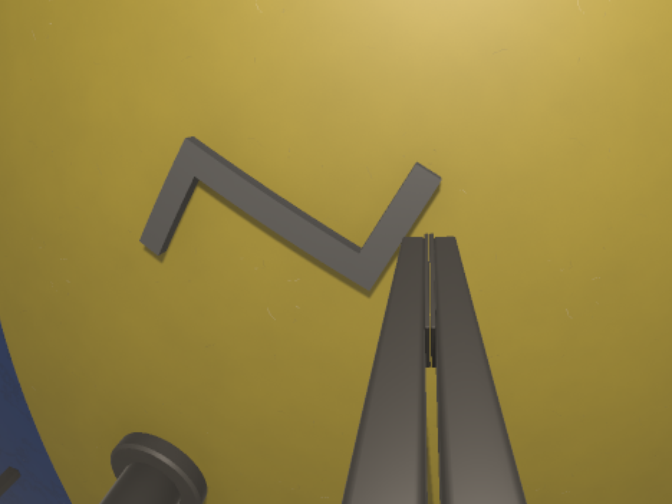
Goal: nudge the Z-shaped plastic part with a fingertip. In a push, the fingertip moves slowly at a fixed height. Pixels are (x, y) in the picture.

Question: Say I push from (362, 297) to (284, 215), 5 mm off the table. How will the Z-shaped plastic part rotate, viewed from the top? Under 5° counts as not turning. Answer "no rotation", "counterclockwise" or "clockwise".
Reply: counterclockwise
